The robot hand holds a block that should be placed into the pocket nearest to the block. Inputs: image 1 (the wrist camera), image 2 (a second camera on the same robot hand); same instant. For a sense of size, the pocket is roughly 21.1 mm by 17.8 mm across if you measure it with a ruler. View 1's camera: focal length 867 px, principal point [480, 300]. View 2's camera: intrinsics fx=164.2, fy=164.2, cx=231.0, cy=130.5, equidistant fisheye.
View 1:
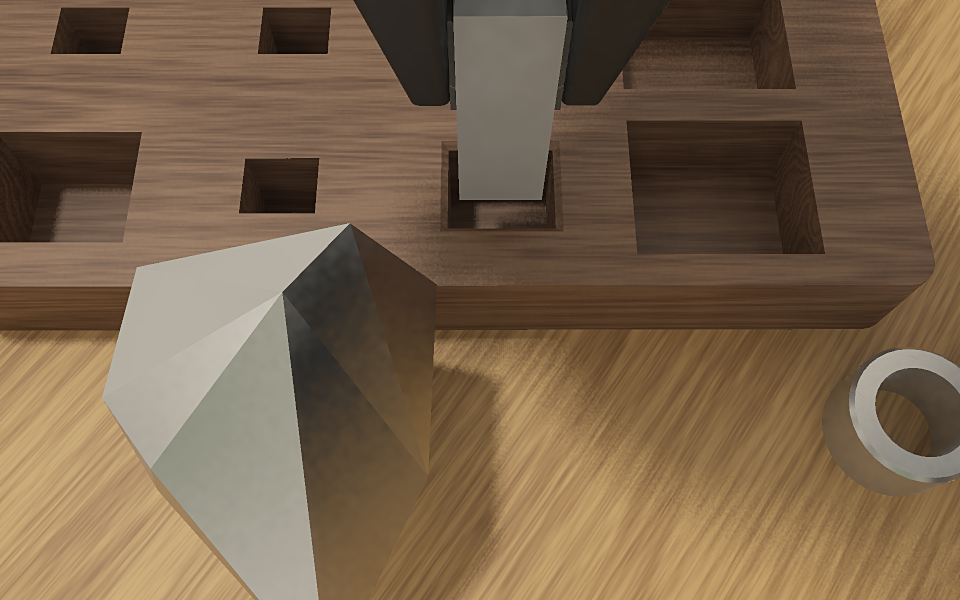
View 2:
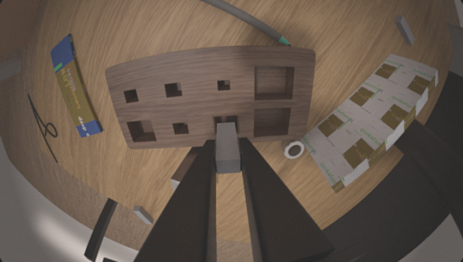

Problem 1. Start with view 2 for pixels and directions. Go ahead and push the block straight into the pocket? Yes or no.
Yes. It's lined up and straight, so push it straight in.
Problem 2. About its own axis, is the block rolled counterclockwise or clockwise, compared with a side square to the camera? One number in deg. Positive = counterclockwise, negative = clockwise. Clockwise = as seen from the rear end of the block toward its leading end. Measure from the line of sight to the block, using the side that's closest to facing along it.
0.6
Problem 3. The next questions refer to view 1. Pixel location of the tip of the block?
[500, 172]
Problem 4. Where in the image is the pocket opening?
[501, 185]
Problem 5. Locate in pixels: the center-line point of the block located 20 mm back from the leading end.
[503, 110]
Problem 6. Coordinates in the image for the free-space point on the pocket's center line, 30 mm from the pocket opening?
[506, 92]
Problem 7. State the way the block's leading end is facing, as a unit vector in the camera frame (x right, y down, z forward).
[-0.01, 0.39, 0.92]
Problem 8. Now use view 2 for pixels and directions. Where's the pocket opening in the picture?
[226, 125]
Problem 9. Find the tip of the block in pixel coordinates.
[226, 128]
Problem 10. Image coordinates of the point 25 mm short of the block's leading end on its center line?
[227, 144]
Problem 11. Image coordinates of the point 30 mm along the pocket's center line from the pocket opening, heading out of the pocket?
[227, 143]
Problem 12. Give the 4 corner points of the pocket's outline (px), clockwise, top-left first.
[214, 117], [237, 116], [238, 133], [216, 134]
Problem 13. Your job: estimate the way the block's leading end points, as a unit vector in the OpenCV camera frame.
[-0.06, -0.50, 0.86]
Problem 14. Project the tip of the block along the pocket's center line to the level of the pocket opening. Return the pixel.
[226, 125]
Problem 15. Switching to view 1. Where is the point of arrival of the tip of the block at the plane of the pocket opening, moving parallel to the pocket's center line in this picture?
[499, 186]
